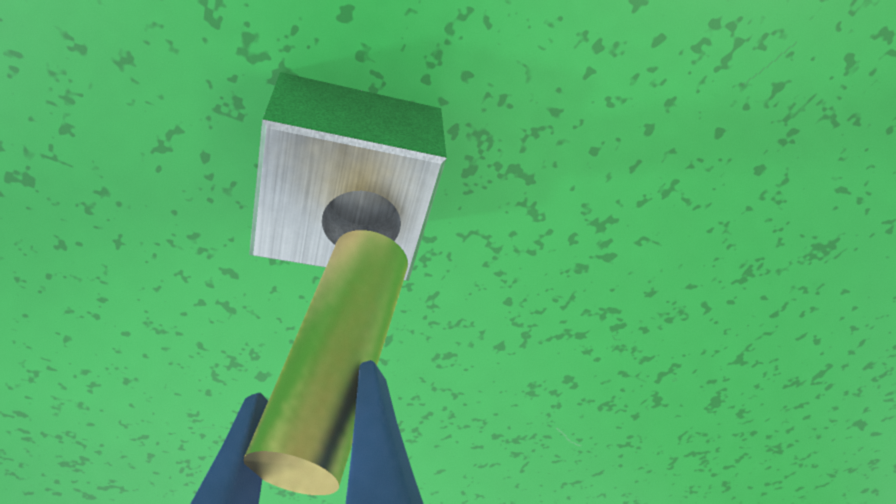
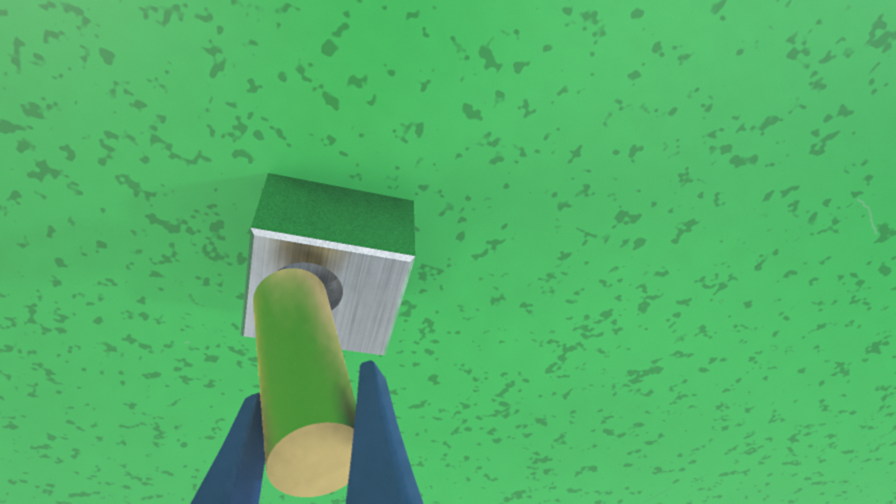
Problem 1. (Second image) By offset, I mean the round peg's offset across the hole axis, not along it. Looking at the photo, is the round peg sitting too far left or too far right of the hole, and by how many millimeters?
Too far left, 3.3 mm

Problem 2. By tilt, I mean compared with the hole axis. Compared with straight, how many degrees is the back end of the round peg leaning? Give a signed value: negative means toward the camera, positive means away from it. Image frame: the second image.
-13°

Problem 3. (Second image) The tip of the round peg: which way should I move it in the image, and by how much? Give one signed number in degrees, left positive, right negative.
-11°

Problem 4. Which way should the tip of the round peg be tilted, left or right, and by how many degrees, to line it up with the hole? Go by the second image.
Right, 11 degrees

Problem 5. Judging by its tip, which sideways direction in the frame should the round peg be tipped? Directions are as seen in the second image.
Right

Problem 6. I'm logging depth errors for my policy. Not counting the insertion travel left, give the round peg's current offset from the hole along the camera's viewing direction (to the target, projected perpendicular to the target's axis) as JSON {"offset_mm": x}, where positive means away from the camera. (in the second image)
{"offset_mm": -3.1}
